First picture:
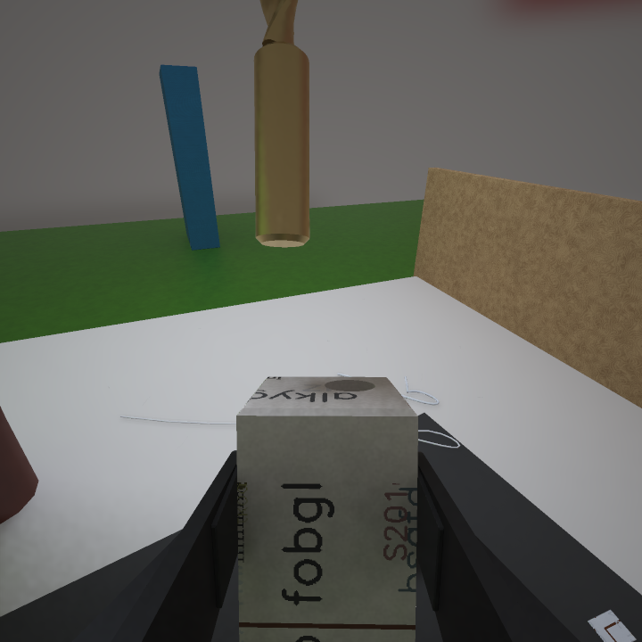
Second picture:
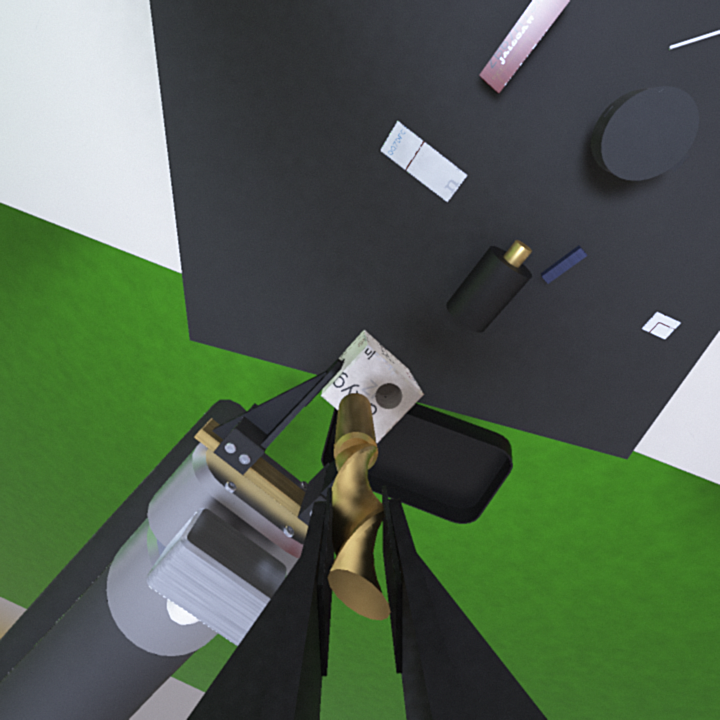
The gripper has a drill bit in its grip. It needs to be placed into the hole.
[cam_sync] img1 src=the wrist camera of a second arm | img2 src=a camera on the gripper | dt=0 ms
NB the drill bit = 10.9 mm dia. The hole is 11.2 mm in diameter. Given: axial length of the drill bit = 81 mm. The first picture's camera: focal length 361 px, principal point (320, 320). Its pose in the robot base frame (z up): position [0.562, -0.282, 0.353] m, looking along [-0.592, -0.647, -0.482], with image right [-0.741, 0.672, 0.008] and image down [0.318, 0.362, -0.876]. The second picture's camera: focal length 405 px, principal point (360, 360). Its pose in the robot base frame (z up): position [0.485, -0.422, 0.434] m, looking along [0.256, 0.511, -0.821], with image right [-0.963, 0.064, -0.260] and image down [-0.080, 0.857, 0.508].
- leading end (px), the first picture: (282, 244)
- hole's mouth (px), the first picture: (349, 385)
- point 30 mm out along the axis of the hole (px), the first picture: (350, 248)
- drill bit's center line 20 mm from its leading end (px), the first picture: (282, 142)
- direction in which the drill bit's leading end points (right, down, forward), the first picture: [0.00, 1.00, 0.05]
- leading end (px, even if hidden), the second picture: (354, 407)
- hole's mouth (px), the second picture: (388, 396)
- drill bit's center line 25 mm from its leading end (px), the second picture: (355, 436)
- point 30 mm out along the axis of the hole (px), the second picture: (396, 421)
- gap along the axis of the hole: 30 mm
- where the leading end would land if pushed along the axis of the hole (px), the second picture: (354, 384)
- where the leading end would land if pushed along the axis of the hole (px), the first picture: (283, 391)

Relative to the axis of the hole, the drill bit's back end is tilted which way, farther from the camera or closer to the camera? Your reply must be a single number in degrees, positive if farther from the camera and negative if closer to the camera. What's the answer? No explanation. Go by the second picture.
0

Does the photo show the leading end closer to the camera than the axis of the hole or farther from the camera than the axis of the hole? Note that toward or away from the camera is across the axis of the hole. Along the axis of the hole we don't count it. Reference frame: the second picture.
closer

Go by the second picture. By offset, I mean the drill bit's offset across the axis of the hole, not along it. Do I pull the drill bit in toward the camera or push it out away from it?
Push it out away from the camera, 8 mm.

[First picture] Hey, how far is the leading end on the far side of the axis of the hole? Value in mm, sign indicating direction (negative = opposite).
-5

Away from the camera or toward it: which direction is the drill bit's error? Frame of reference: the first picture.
Toward the camera.
